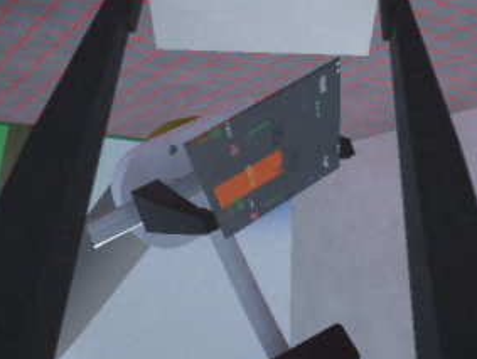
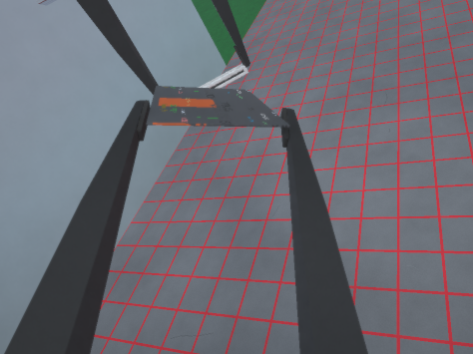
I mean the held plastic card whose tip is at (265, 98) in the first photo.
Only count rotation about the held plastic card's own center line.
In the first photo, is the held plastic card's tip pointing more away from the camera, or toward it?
toward
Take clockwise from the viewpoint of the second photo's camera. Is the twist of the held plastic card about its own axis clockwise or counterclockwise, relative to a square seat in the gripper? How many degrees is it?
0°
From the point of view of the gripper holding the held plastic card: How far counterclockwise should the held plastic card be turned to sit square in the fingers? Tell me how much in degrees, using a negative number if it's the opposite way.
0
